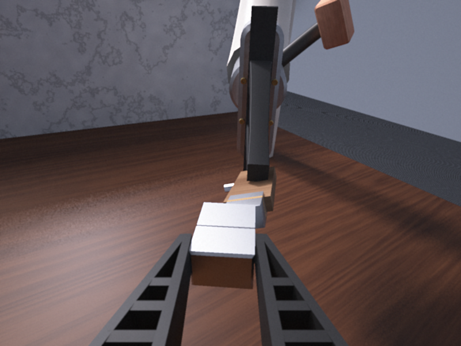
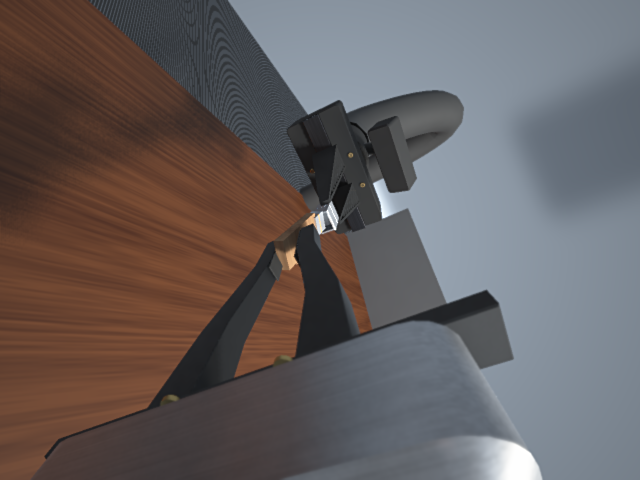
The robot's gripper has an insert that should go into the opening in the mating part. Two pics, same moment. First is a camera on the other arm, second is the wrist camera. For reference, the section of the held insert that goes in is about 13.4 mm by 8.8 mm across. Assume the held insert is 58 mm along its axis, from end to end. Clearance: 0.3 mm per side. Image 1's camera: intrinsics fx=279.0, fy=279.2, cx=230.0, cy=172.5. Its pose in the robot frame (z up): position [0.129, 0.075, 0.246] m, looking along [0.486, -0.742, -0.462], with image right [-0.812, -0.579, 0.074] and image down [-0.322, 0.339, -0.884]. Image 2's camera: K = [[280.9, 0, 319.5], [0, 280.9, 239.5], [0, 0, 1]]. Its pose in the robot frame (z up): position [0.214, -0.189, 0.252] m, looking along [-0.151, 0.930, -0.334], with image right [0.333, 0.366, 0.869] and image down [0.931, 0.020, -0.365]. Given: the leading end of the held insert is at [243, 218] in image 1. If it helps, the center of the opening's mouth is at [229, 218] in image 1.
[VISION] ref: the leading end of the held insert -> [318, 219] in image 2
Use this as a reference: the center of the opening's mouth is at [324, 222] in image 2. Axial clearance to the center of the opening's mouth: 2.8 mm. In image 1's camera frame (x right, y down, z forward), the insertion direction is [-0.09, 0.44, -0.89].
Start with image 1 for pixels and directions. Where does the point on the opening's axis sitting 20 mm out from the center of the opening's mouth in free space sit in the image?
[234, 189]

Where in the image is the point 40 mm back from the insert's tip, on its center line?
[255, 184]

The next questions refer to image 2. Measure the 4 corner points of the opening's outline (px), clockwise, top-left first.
[314, 216], [326, 212], [333, 228], [322, 232]

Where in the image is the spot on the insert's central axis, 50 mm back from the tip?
[287, 249]

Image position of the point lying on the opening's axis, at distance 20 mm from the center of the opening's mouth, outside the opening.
[319, 234]

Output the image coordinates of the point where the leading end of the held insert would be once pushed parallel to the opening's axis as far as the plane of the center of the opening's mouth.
[319, 218]

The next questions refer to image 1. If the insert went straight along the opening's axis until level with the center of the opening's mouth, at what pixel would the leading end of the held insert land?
[243, 223]

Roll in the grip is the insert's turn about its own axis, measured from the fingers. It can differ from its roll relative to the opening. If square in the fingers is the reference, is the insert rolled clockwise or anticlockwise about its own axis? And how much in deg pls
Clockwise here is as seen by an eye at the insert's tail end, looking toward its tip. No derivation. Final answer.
clockwise, 17°

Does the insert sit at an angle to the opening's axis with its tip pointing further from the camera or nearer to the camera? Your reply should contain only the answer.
nearer

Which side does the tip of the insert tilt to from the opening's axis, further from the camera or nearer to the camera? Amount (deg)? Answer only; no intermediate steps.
nearer, 10°

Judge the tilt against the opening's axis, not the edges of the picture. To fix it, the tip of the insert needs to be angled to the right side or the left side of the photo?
It needs to be angled to the right side.

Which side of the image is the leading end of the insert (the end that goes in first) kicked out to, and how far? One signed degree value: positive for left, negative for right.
7°

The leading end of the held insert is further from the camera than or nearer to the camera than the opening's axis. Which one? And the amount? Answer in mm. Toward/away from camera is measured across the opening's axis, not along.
further, 2 mm

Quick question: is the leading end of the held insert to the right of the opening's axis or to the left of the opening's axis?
right

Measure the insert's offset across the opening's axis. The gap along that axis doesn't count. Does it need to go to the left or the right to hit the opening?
left

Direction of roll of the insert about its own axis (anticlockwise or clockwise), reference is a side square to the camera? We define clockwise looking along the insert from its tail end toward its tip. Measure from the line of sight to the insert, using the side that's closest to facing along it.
clockwise

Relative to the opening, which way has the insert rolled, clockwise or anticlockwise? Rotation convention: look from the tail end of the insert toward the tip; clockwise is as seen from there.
clockwise
